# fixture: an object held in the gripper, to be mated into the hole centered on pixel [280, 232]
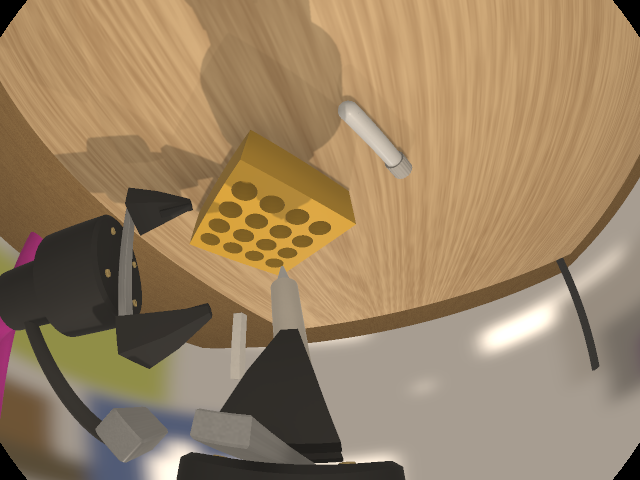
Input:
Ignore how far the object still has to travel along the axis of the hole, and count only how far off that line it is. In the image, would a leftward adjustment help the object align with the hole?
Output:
Yes
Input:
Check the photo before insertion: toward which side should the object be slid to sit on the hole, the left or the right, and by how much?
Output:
The left, 1.9 mm
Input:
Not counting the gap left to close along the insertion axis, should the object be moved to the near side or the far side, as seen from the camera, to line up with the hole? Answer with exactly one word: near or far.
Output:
far
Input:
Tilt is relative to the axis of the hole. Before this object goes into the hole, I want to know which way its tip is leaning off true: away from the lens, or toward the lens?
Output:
Away from the lens
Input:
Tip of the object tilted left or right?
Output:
Left
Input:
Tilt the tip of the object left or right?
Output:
Right
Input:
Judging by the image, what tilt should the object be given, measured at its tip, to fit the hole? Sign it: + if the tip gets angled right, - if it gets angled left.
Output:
4°
